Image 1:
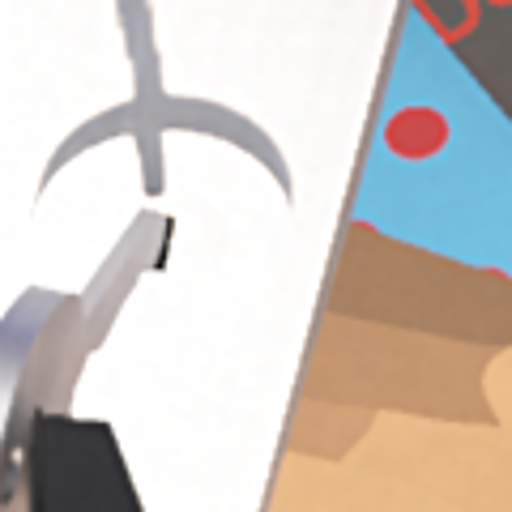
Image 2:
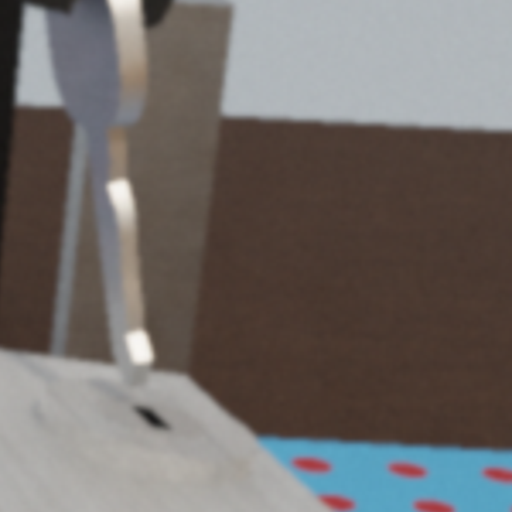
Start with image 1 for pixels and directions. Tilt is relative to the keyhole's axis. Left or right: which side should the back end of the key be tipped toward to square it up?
Right
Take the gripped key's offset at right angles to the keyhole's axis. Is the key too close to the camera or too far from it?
Too close
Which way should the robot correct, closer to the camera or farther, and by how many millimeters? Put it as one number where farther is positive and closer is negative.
+4 mm
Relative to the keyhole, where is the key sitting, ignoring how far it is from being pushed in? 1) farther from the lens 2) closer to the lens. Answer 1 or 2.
2
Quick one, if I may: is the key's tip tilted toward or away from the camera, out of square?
Away
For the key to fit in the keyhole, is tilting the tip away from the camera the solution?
No
